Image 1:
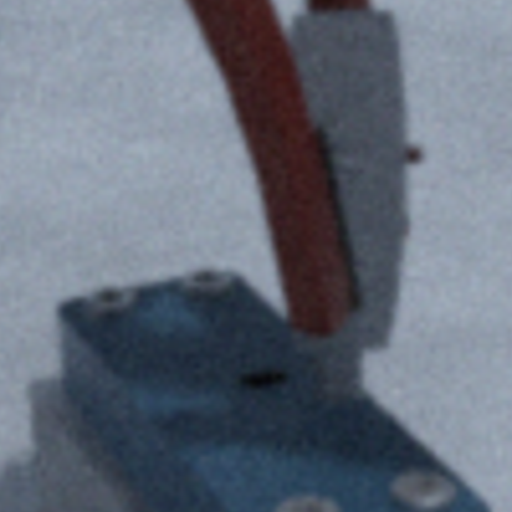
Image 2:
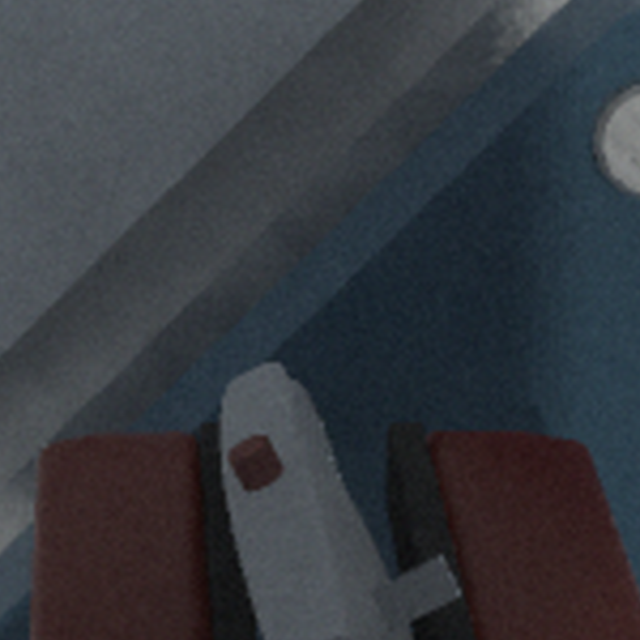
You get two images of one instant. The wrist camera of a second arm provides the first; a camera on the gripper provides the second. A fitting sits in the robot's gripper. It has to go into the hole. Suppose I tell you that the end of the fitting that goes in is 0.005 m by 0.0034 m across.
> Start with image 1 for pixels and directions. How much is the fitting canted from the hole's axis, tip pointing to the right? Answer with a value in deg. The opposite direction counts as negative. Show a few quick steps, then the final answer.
Tip at (339, 394)
30 mm back along its center line: (342, 128)
If it were straight, that would be at (336, 124)
The difference has a component of 5.5 px to the right
At about 10.21 px/mm, that's 5.5 / 10.21 = 0.5 mm
Its rear end leans asin(0.5 / 30) = 1° that way, so its tip points to the left
Answer: -1
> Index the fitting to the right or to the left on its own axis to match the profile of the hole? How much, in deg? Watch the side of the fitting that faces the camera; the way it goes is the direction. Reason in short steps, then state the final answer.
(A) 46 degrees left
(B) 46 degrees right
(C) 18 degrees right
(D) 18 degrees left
Across its tip, its midline runs from (316, 395) to (363, 393)
Matched to the hole, that would run from (318, 398) to (361, 389)
So it's rolled about 18° to the left
Answer: C
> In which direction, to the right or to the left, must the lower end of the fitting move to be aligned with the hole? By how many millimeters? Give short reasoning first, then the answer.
Tip at (339, 394), hole at (262, 379)
Gap along the axis ≈ 0.2 mm
Pushed straight in, it lands at (339, 396)
Its miss has a component of 76.5 px to the right
Scale that way ≈ 9.54 px/mm
Offset = 76.5 / 9.54 = 8.0 mm
Answer: 8.0 mm left
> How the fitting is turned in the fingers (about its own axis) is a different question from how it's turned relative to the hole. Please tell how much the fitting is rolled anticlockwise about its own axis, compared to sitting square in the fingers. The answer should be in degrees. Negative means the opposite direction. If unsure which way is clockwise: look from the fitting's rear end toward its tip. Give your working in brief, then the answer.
Across its tip, its midline runs from (316, 395) to (363, 393)
Square in the fingers, that would run from (317, 389) to (362, 398)
So it's rolled about 27° anticlockwise
Answer: 27
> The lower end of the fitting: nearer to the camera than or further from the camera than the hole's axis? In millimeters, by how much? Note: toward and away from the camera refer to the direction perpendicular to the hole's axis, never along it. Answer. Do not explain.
4.3 mm nearer
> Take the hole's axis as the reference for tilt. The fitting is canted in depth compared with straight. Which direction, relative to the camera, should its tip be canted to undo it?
Toward the camera
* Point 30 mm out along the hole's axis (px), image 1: (255, 115)
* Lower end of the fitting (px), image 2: (286, 420)
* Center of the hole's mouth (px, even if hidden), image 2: (266, 585)
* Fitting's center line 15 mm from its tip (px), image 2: (309, 516)
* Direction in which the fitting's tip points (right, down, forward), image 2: [0.02, -0.08, 1.00]
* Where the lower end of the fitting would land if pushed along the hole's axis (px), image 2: (286, 419)
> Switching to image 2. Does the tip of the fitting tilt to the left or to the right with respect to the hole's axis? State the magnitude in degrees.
2 degrees left
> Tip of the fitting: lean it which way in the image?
Right
